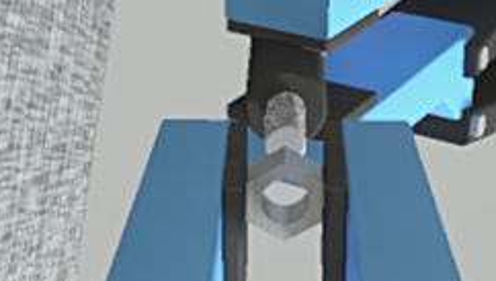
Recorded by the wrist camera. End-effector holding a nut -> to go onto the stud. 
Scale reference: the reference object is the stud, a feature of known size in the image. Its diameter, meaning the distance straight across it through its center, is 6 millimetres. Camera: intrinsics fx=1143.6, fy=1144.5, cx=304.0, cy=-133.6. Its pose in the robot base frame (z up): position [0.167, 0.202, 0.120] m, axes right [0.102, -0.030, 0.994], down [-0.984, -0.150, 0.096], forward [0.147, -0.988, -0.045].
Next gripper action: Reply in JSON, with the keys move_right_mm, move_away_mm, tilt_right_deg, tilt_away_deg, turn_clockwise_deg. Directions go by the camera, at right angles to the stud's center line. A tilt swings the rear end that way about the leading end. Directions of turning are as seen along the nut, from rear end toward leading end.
{"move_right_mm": 0.0, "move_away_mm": 0.0, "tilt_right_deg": 0, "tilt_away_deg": 0, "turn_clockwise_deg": 0}

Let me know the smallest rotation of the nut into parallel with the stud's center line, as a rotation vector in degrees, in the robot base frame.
[0, 0, 0]

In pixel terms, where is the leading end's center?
[285, 183]

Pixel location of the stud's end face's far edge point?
[285, 164]

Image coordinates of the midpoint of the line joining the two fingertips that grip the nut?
[284, 189]

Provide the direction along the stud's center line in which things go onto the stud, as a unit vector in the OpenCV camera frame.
[-0.01, -0.21, 0.98]

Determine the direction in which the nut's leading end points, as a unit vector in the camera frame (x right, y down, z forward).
[-0.01, -0.21, 0.98]

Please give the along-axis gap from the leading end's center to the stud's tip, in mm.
11

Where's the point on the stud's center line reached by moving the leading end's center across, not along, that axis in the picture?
[285, 183]

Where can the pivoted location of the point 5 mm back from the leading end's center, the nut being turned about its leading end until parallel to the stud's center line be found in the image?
[284, 201]

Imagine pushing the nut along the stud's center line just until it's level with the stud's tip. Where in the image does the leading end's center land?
[285, 145]
